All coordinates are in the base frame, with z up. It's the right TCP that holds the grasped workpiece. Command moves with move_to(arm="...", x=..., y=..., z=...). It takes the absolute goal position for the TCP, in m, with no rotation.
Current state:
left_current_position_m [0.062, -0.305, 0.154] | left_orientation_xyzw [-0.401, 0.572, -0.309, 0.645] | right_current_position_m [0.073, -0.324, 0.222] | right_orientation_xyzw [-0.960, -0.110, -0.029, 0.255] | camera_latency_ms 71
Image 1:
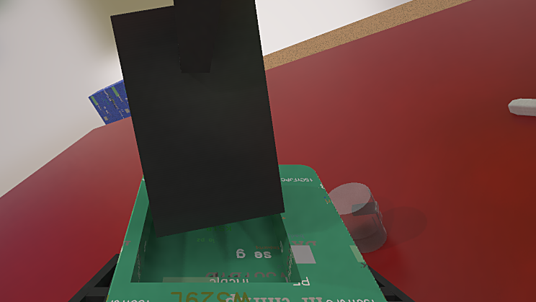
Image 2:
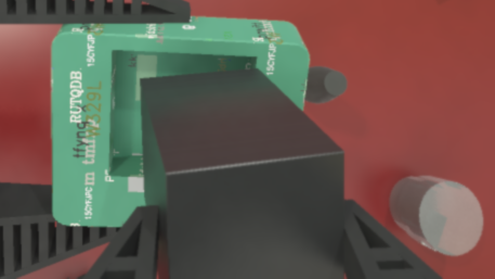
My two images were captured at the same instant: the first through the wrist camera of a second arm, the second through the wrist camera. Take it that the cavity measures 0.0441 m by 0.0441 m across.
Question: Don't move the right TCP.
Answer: move_to(arm="right", x=0.073, y=-0.324, z=0.222)
